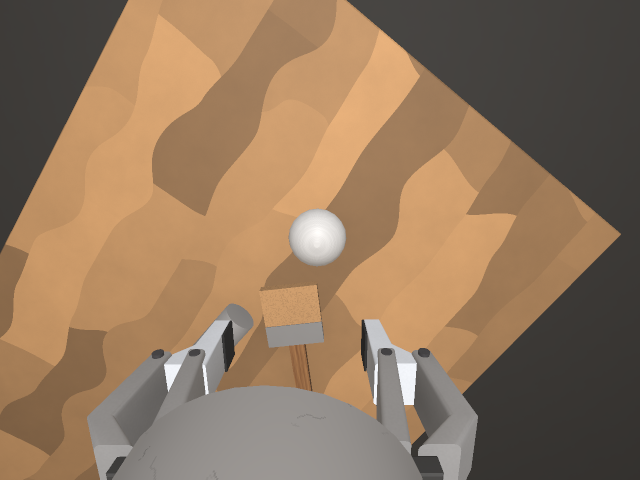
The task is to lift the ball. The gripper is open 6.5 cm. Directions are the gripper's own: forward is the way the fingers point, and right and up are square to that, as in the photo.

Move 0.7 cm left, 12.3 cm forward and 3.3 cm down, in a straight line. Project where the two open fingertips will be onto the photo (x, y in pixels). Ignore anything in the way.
(264, 296) and (336, 296)

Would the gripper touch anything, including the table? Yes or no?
No

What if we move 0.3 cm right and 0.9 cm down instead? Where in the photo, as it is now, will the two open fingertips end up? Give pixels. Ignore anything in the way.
(240, 352) and (366, 352)

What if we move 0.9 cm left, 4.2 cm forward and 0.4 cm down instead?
(238, 307) and (340, 306)

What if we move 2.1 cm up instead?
(230, 298) and (362, 297)

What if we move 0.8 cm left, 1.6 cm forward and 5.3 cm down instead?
(234, 402) and (343, 402)
